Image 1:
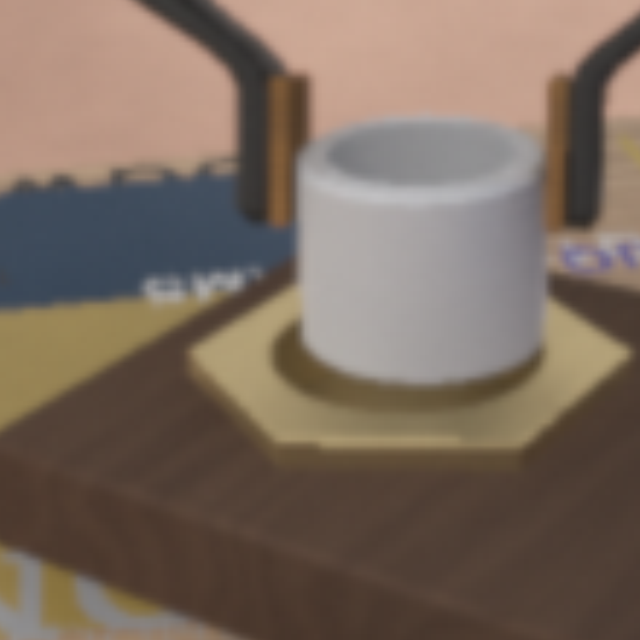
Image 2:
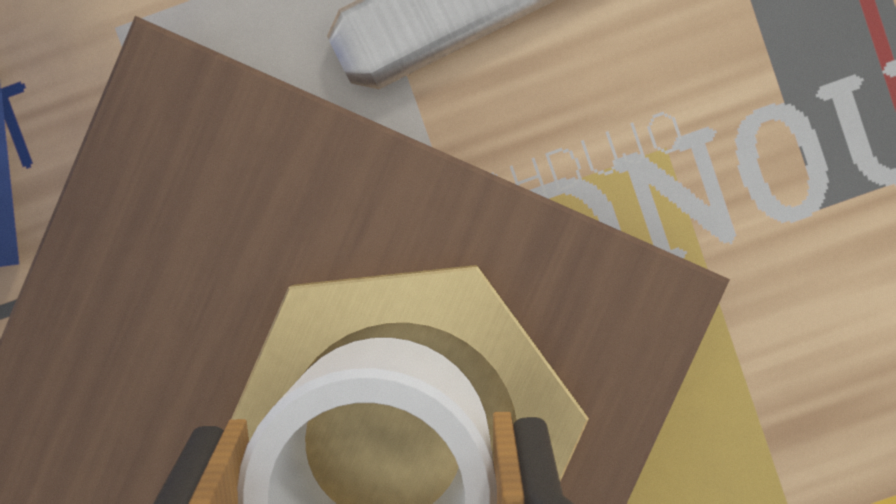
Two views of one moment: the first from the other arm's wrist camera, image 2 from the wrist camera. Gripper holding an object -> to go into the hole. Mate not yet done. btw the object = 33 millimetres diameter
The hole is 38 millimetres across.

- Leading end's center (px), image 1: [422, 328]
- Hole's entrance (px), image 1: [406, 349]
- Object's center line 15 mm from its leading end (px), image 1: [421, 227]
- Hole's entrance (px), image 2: [400, 439]
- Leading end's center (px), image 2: [384, 442]
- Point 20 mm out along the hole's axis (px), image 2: [391, 480]
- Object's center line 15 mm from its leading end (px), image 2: [374, 472]
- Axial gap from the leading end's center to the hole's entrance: 4 mm
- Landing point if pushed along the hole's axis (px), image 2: [385, 435]
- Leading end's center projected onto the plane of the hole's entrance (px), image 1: [423, 352]

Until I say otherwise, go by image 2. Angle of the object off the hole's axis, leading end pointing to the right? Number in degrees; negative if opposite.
0

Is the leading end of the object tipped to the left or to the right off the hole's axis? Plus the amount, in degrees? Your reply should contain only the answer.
0 degrees

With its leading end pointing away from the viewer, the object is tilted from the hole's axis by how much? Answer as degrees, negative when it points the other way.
0

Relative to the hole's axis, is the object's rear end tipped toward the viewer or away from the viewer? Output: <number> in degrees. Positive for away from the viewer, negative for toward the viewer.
0
